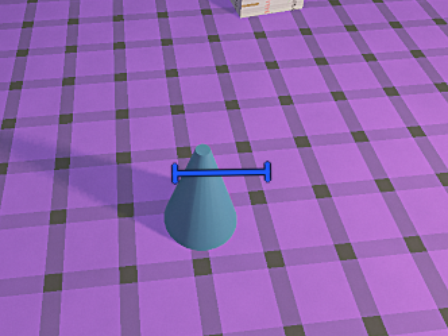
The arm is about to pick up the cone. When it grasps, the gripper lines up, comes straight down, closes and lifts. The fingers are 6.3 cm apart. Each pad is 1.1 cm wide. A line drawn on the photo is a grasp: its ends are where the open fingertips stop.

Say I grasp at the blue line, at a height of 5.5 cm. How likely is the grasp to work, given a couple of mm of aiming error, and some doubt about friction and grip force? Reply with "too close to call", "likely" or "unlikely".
likely
